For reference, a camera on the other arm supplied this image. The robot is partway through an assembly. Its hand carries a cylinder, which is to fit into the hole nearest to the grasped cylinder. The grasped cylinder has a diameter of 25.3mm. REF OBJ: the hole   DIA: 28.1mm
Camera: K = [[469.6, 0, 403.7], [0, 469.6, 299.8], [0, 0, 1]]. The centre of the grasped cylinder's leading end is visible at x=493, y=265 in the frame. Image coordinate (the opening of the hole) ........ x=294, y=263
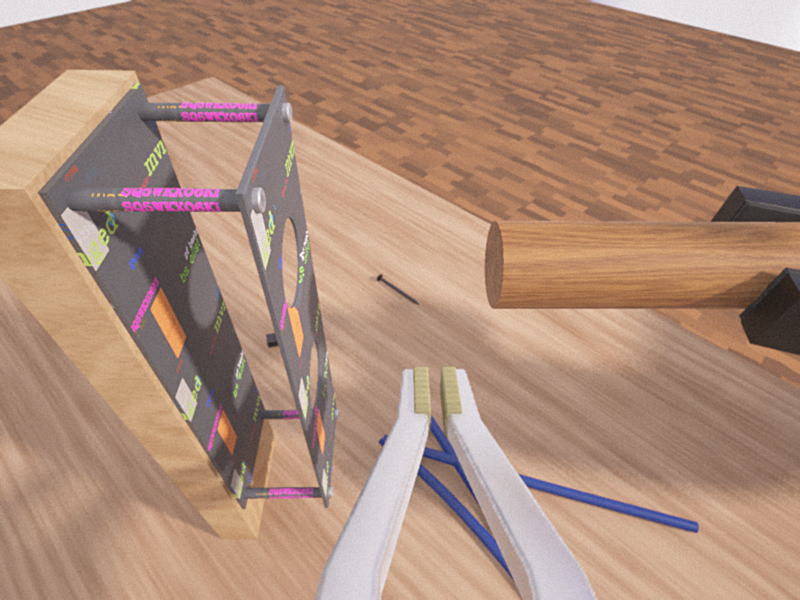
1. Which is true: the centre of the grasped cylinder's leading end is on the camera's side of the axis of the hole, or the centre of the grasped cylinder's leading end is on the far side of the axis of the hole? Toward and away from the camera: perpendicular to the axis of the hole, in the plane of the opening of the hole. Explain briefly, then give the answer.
Tip at x=493, y=265, hole at x=294, y=263
Gap along the axis ≈ 59.5 mm
Pushed straight in, it lands at x=286, y=264
Its miss has a component of 8.1 px towards the camera
Scale that way ≈ 0.72 px/mm
Offset = 8.1 / 0.72 = 11.2 mm
=> camera's side

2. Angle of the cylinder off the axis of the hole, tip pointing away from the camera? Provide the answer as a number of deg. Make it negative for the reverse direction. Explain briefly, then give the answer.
Tip at x=493, y=265
50 mm back along its center line: x=663, y=265
If it were straight, that would be at x=663, y=265
The difference has a component of 0.0 px away from the camera
At about 1.98 px/mm, that's 0.0 / 1.98 = 0.0 mm
Its back end leans asin(0.0 / 50) = 0° that way
=> 0

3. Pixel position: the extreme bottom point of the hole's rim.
x=294, y=308

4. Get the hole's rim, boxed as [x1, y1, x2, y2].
[283, 217, 302, 308]

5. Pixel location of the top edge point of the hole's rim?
x=293, y=217

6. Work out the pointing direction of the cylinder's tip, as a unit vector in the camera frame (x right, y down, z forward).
[-1.00, 0.00, -0.03]

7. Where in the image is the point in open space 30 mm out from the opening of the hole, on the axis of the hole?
x=391, y=263

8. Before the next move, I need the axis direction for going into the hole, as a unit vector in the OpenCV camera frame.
[-1.00, 0.00, -0.03]
